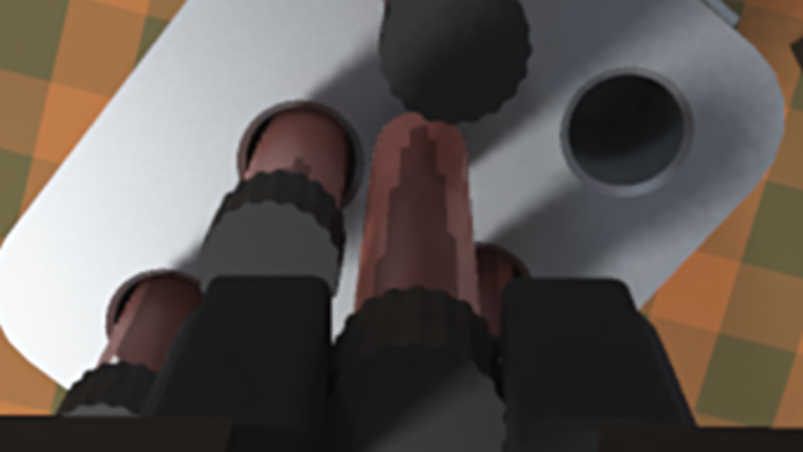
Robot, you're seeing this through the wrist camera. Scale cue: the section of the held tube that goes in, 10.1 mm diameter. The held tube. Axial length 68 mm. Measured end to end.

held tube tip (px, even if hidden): [419, 155]
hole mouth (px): [626, 132]
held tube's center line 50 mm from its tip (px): [416, 329]
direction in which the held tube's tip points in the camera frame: [0.09, -0.39, 0.92]
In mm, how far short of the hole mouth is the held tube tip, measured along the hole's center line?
Can't tell exactly when looking along the axis: roughly 0 to 6 mm. A look from the side would settle it.
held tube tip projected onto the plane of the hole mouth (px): [419, 148]
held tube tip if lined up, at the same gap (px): [630, 139]
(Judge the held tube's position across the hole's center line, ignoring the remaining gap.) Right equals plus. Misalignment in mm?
-21.8 mm
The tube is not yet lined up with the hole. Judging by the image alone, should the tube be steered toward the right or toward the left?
Toward the right
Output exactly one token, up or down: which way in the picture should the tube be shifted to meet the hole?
up
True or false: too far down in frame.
True
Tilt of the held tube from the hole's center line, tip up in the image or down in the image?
up
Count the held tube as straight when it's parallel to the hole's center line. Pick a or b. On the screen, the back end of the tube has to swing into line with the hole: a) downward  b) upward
b
